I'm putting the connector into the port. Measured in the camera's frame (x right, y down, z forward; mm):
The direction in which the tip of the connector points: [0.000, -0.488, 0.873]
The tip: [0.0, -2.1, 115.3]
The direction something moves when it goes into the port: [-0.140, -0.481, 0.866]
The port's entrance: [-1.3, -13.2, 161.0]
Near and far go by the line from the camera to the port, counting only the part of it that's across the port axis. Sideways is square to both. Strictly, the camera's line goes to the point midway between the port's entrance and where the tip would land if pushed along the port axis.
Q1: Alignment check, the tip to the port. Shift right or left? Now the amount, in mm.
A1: 1.5 mm right
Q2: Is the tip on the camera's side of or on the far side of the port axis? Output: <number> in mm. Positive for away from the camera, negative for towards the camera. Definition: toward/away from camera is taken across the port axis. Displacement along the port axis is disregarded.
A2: -13.4
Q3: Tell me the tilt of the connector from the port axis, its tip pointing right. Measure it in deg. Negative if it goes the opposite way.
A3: 8
